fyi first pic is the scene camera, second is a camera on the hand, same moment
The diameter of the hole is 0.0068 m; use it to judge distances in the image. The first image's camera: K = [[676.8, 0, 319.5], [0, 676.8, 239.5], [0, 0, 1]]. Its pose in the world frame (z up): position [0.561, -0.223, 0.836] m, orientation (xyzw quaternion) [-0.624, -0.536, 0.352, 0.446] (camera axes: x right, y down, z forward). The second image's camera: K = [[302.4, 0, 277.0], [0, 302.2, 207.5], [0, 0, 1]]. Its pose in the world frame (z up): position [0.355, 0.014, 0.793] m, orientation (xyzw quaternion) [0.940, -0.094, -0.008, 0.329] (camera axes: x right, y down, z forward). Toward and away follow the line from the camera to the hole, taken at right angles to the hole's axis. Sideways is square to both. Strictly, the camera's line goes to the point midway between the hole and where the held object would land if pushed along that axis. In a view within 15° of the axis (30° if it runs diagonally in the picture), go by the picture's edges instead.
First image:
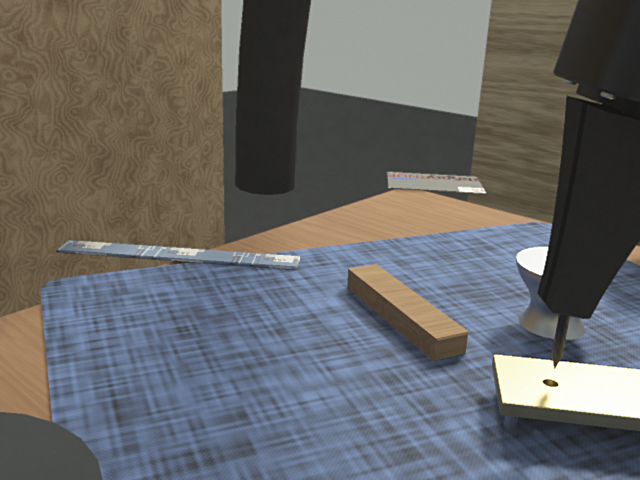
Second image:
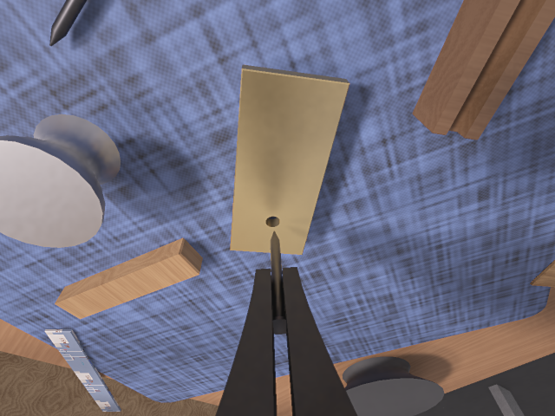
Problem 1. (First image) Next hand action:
It's lined up and straight, so guide it straight in.
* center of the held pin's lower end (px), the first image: (554, 369)
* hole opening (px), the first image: (550, 383)
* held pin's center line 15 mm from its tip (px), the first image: (560, 336)
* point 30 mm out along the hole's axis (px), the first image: (562, 318)
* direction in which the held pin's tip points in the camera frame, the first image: [-0.04, 0.93, 0.35]
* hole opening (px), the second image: (272, 221)
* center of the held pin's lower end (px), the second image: (274, 231)
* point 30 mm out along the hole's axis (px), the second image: (275, 271)
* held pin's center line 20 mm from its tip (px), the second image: (276, 264)
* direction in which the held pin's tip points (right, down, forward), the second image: [-0.05, -0.62, 0.78]
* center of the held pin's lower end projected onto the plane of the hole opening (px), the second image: (273, 221)
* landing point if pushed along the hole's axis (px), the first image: (551, 383)
